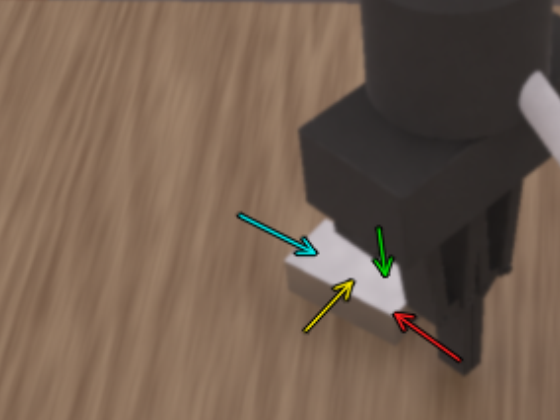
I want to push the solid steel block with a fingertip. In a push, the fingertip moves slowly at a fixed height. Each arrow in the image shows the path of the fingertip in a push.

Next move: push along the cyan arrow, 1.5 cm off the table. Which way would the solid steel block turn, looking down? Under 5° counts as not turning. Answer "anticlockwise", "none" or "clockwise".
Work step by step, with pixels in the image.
The push goes from [239, 215] to [314, 253].
In the image, it goes mostly right.
The center of mass is at [359, 281]. Projected to the push's height, it's at [359, 275].
The push's line passes through the center of mass.
Pushing right, through the center of mass, slides it with almost no turn.
Answer: none
